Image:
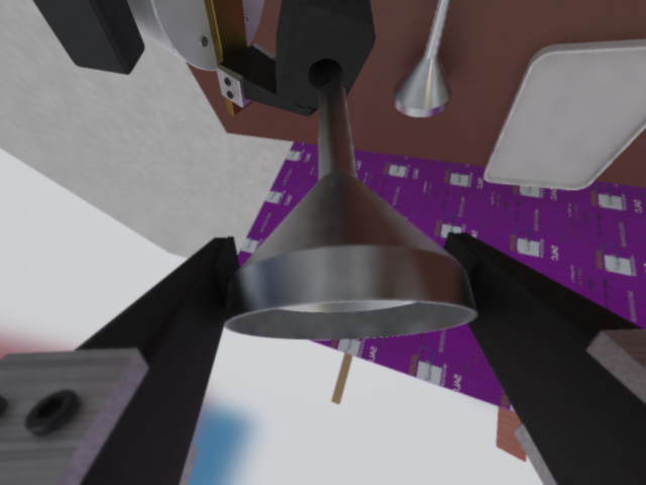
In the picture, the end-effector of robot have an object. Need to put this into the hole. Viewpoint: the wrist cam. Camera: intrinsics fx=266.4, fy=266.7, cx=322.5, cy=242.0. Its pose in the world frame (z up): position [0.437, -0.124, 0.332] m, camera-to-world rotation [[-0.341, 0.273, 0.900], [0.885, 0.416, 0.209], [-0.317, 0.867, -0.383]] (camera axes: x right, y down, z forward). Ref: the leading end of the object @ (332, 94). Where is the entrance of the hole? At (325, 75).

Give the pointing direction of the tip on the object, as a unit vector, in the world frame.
[0.15, -0.31, -0.94]

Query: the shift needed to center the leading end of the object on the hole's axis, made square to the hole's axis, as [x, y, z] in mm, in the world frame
[5.6, 0.1, 0.0]

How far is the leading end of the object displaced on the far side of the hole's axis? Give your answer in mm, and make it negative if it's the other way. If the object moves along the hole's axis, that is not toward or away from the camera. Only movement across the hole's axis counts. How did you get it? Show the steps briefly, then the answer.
Tip at (332, 94), hole at (325, 75)
Gap along the axis ≈ 16.2 mm
Pushed straight in, it lands at (329, 64)
Its miss has a component of 10.0 px nearer to the camera
Scale that way ≈ 1.97 px/mm
Offset = 10.0 / 1.97 = 5.1 mm
Answer: -5.1

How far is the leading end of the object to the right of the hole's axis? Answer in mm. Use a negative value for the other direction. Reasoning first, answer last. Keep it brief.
Tip at (332, 94), hole at (325, 75)
Gap along the axis ≈ 16.2 mm
Pushed straight in, it lands at (329, 64)
Its miss has a component of 5.1 px to the right
Scale that way ≈ 2.22 px/mm
Offset = 5.1 / 2.22 = 2.3 mm
Answer: +2.3

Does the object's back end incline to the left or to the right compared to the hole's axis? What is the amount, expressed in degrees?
1° left

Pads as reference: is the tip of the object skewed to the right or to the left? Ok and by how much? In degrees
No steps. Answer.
1° right

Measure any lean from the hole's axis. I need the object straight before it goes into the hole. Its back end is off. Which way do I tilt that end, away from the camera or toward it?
Away from the camera.

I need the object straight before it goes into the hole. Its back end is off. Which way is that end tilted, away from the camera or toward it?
Toward the camera.

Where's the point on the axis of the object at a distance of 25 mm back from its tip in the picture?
(335, 137)

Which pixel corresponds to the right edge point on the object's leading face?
(345, 93)

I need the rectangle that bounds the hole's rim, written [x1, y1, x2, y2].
[307, 58, 343, 89]

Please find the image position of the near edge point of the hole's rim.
(324, 58)

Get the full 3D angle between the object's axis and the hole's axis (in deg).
10
